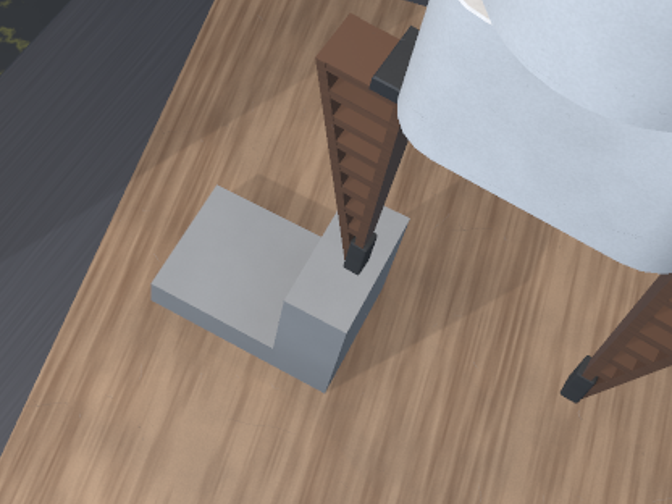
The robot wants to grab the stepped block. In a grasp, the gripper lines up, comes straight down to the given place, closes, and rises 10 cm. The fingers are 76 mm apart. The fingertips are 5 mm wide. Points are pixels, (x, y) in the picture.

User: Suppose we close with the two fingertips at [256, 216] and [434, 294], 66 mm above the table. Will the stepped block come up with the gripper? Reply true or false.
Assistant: false
